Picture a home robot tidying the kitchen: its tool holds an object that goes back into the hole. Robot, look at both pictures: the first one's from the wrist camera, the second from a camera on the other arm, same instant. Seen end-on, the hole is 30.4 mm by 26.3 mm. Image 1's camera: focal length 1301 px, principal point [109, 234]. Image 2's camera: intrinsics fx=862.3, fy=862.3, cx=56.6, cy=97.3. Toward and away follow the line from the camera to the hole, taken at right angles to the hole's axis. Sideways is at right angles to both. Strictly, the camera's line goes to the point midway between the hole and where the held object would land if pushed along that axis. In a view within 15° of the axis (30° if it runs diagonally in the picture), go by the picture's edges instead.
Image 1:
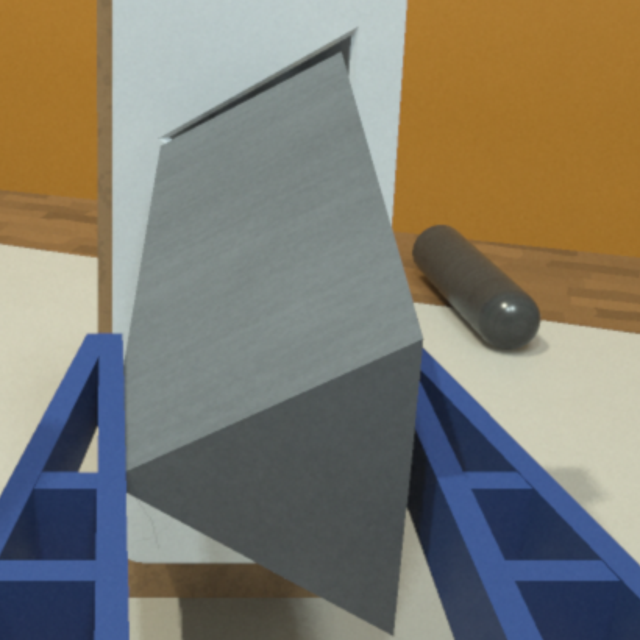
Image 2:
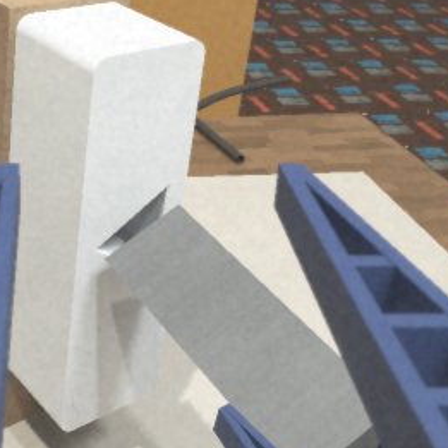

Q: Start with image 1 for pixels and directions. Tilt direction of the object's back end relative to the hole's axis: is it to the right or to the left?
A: Left
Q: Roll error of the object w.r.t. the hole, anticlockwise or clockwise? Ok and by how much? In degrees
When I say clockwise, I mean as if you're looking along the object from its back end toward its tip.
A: 0°
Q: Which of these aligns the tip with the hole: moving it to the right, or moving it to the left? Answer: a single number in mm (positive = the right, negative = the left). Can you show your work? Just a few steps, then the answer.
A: Tip at [276, 148], hole at [287, 138]
Gap along the axis ≈ 6.3 mm
Pushed straight in, it lands at [271, 138]
Its miss has a component of 14.3 px to the left
Scale that way ≈ 6.85 px/mm
Offset = 14.3 / 6.85 = 2.1 mm
Answer: 2.1
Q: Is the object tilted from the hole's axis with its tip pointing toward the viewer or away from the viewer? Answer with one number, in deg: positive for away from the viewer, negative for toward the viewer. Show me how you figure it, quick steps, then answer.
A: Tip at [276, 148]
50 mm back along its center line: [289, 299]
If it were straight, that would be at [333, 260]
The difference has a component of 15.7 px away from the viewer
At about 8.76 px/mm, that's 15.7 / 8.76 = 1.8 mm
Its back end leans asin(1.8 / 50) = 2° that way, so its tip points toward the viewer
Answer: -2
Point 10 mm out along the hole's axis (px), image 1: [296, 154]
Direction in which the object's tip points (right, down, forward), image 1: [0.09, -0.39, 0.92]
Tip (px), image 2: [149, 246]
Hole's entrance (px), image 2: [142, 235]
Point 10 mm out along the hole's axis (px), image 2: [162, 250]
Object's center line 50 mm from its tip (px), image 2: [252, 356]
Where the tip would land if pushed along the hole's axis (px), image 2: [136, 237]
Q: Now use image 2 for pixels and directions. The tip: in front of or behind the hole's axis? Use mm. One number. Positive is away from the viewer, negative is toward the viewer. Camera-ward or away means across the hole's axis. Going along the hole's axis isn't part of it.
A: -1.8
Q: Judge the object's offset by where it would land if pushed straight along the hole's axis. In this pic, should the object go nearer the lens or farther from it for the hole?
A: Farther
